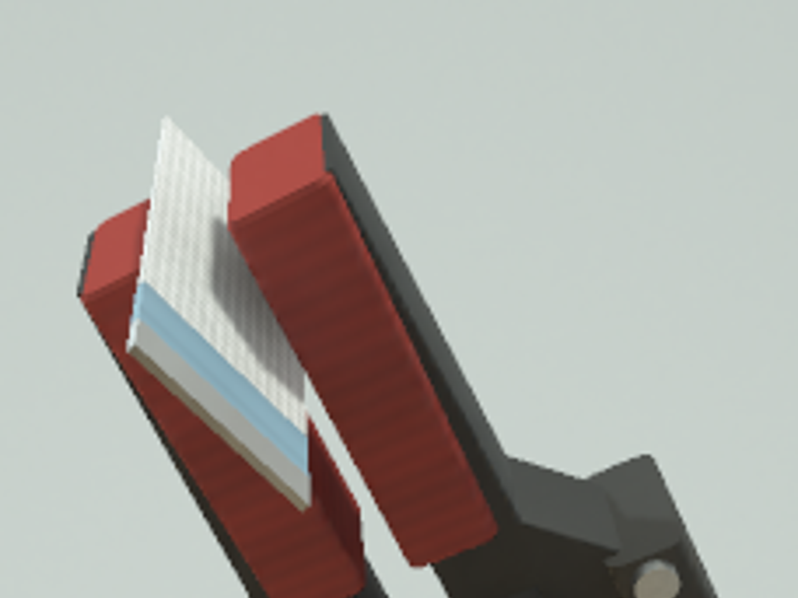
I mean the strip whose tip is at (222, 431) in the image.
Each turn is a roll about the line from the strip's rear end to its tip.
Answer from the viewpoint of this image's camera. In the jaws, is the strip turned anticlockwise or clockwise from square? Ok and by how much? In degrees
Anticlockwise, 16°
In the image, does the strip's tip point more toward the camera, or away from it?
Toward
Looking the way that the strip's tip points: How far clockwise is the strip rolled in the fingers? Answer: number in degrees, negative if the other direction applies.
16
